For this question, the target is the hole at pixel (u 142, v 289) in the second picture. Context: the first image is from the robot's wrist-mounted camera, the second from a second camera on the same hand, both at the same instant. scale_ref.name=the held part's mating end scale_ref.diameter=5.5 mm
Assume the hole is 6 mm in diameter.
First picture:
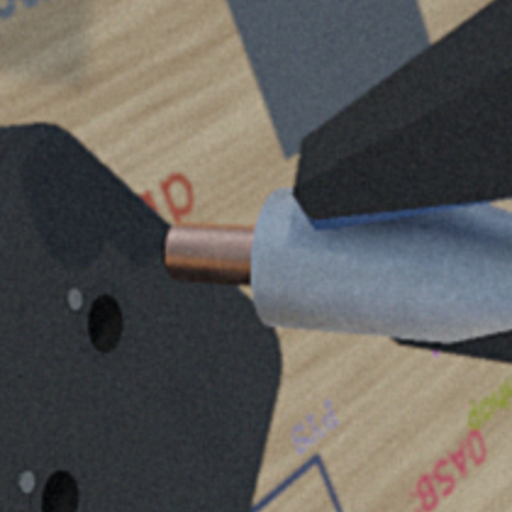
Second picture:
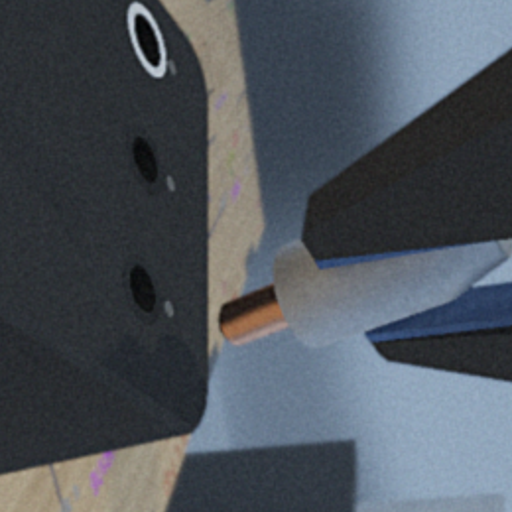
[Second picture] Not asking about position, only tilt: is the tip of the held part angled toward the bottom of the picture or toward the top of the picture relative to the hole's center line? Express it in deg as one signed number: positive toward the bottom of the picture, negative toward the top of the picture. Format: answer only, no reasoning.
5

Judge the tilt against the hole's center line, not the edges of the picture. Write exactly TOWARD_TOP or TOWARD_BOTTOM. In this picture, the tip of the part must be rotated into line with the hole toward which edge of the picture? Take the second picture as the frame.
TOWARD_TOP

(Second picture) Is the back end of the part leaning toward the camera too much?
Yes

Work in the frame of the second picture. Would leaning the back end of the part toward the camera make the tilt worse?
Yes

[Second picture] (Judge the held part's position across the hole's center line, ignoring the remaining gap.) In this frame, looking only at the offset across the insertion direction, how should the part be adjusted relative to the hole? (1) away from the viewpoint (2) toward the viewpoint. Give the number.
2
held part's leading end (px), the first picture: [171, 251]
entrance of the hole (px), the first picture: [105, 323]
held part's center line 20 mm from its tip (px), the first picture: [371, 264]
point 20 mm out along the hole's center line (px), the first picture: [275, 325]
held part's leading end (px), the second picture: [227, 326]
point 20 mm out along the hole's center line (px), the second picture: [288, 244]
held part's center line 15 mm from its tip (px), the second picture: [332, 285]
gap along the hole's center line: 9.5 mm
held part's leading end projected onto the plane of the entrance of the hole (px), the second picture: [161, 344]
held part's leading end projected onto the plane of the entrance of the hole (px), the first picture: [92, 253]

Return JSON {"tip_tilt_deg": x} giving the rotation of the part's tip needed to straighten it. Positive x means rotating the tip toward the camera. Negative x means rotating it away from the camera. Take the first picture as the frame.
{"tip_tilt_deg": -8}

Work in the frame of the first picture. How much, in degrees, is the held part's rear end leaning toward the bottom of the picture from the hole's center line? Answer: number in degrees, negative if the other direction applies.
4

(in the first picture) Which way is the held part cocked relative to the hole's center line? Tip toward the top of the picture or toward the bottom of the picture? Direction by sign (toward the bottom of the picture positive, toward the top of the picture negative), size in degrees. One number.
-4
